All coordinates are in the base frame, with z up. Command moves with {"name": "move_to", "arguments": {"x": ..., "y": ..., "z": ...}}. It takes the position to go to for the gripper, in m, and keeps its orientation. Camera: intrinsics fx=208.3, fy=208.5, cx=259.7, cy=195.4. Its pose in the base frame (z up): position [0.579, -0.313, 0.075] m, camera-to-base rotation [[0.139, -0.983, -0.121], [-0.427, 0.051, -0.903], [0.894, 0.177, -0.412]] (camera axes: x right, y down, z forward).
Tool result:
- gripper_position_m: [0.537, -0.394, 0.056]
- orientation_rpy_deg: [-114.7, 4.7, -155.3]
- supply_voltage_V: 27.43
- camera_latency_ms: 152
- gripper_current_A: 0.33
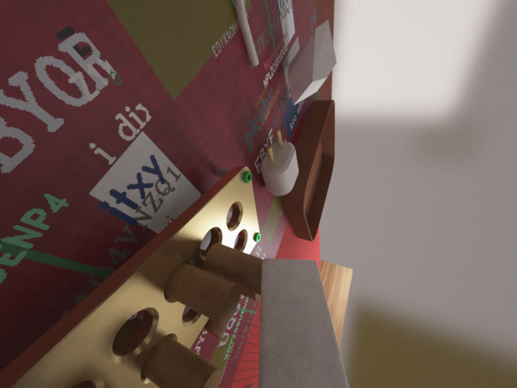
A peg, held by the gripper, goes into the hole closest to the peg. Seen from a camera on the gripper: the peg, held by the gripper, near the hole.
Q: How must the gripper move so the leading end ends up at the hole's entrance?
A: {"name": "move_to", "arguments": {"x": 0.542, "y": -0.396, "z": 0.053}}
